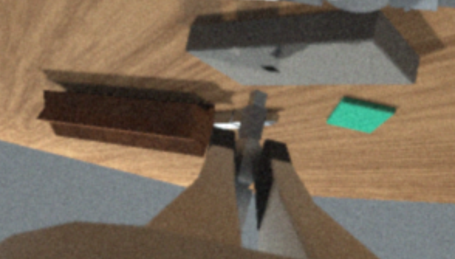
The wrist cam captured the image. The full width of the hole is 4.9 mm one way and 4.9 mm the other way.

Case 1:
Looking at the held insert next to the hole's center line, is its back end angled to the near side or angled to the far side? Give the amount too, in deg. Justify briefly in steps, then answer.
If it were straight, the held insert would be seen about 75° from end-on
It's seen about 75° from end-on
Its back end leans 75 - 75 = 0°
Final answer: 0°
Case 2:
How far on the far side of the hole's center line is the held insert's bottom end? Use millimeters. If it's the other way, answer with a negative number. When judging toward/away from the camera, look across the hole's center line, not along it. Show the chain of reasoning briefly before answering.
Tip at [259, 92], hole at [270, 68]
Gap along the axis ≈ 9.7 mm
Pushed straight in, it lands at [264, 65]
Its miss has a component of 2.0 px to the near side
Scale that way ≈ 0.9 px/mm
Offset = 2.0 / 0.9 = 2.2 mm
Final answer: -2.2
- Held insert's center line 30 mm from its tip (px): [240, 175]
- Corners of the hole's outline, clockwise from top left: [261, 66], [272, 66], [279, 71], [268, 71]
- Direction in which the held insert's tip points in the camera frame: [0.21, -0.98, 0.06]
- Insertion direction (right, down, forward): [0.21, -0.98, 0.06]
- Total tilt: 0°
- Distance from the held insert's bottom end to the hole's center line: 3.1 mm
